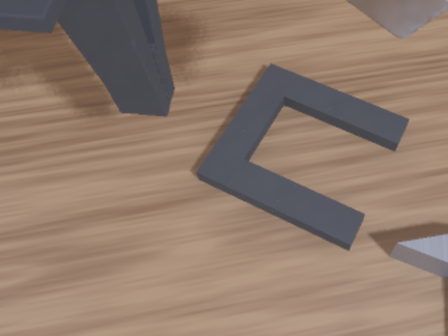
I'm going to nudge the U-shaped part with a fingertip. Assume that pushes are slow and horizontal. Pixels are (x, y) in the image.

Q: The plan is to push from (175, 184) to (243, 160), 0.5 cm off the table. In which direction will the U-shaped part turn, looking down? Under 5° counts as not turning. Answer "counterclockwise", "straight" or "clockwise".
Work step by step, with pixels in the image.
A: In the image, it goes mostly right.
The center of mass is at (294, 143).
The push's line passes through the center of mass.
Pushing right, through the center of mass, slides it with almost no turn.
Answer: straight
